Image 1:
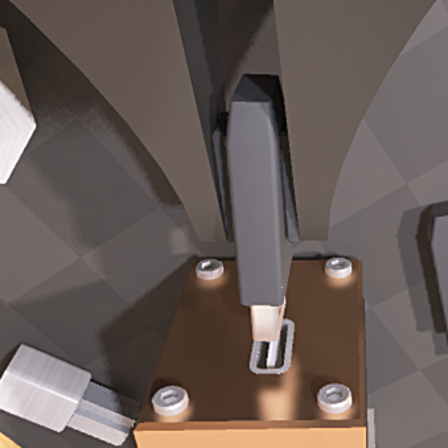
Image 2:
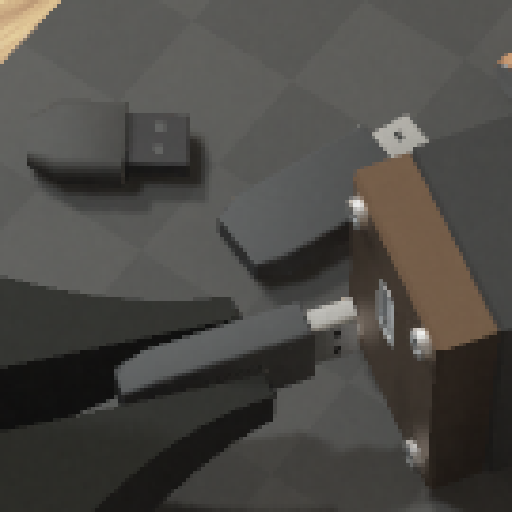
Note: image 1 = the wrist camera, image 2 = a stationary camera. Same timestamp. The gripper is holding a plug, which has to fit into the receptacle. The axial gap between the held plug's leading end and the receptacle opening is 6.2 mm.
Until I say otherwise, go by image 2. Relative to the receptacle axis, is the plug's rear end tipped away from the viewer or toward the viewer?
away
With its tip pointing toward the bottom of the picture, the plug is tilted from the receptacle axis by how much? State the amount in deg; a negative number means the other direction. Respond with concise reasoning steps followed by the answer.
Tip at (354, 324)
30 mm back along its center line: (197, 374)
If it were straight, that would be at (199, 377)
The difference has a component of 3.3 px toward the top of the picture
At about 5.55 px/mm, that's 3.3 / 5.55 = 0.6 mm
Its rear end leans asin(0.6 / 30) = 1° that way, so its tip points toward the bottom of the picture
Answer: 1
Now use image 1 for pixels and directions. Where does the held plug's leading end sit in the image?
(270, 319)
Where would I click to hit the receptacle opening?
(272, 345)
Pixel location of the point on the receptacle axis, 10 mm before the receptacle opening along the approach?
(268, 304)
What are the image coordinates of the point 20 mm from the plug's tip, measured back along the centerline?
(264, 227)
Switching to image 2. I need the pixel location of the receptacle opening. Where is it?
(386, 313)
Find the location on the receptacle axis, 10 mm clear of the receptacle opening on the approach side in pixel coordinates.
(335, 330)
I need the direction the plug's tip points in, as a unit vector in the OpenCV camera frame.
[0.93, -0.31, 0.17]
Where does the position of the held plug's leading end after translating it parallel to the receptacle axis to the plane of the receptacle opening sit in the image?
(386, 313)
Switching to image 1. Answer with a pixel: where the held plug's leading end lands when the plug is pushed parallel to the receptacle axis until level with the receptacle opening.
(272, 344)
